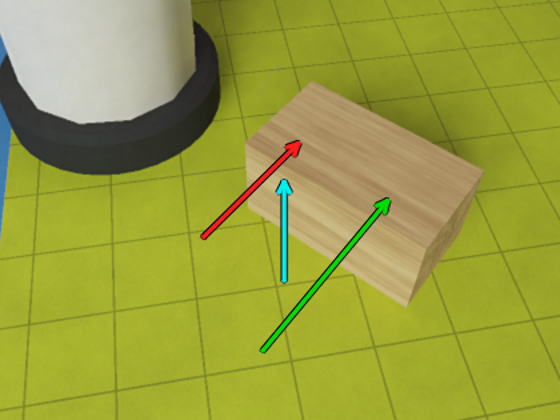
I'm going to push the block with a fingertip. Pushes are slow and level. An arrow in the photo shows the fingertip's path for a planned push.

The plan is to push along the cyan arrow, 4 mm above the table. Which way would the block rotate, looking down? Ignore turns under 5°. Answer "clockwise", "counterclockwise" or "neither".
clockwise
